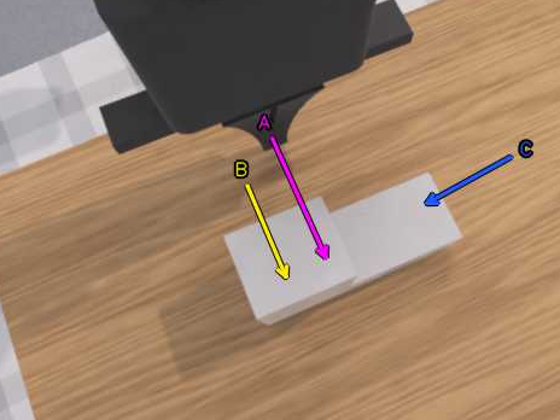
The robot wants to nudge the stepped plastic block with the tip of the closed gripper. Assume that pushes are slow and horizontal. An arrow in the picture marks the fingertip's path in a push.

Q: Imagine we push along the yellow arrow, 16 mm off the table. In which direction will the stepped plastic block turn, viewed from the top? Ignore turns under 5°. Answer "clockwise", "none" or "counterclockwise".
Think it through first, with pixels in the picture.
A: The push goes from [247, 185] to [286, 276].
In the picture, it goes mostly down.
The center of mass is at [326, 254].
The push's line passes left of the center of mass.
Pushing down, left of the center of mass, turns it counterclockwise.
Answer: counterclockwise
